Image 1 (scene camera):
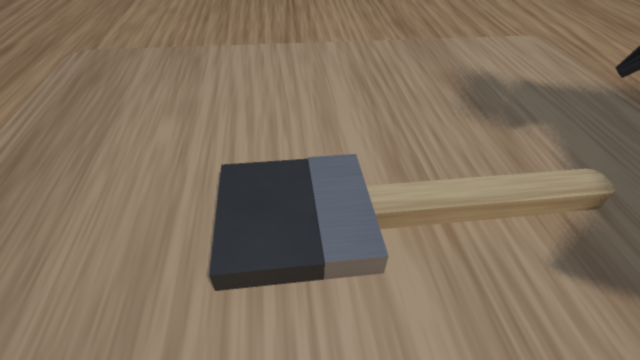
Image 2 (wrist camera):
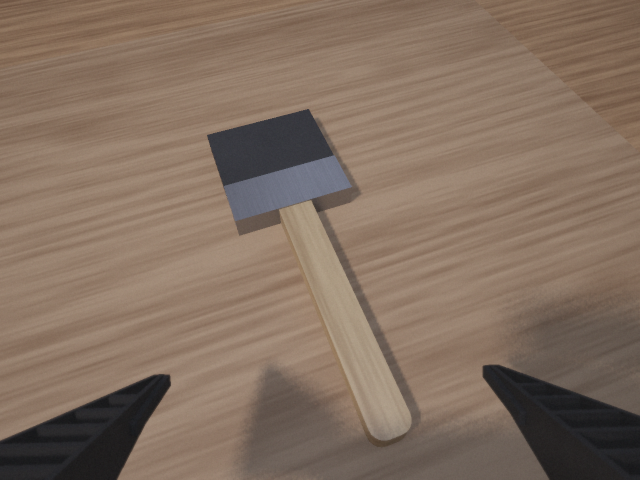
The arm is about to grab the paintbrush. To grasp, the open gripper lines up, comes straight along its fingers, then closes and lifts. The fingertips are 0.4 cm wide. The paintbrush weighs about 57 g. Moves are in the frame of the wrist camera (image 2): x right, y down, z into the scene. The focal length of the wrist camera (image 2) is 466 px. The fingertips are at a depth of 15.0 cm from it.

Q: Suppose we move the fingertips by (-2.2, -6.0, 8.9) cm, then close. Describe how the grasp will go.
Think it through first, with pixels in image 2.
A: Open fingertips: (182, 210) and (377, 205)
Their height above the table: 1.8 cm
Way in: clear.
Between the pads: nothing. They close 0.5 cm short of it.
Answer: The fingers miss it, and close on air.
